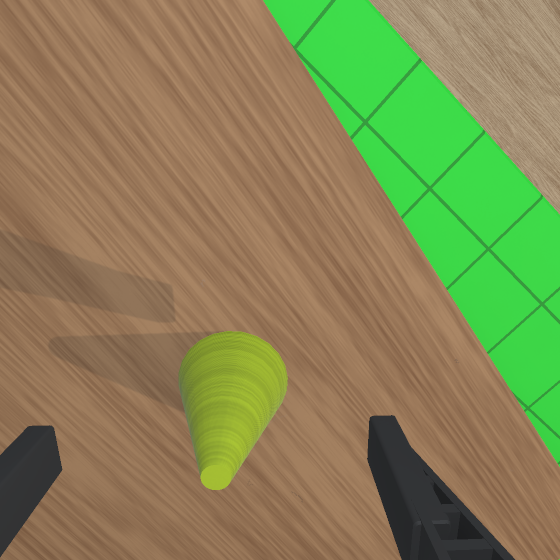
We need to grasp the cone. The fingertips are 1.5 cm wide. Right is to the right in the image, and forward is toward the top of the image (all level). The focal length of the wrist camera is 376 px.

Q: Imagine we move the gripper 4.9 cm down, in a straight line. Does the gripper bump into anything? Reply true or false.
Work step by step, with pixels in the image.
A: Path of the gripper's tip: (214, 443) to (229, 370)
Height above the table: 7.1 cm to 2.2 cm
Nothing is in the way.
Answer: false

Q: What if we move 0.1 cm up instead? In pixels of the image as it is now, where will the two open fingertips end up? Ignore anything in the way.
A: (57, 450) and (369, 441)
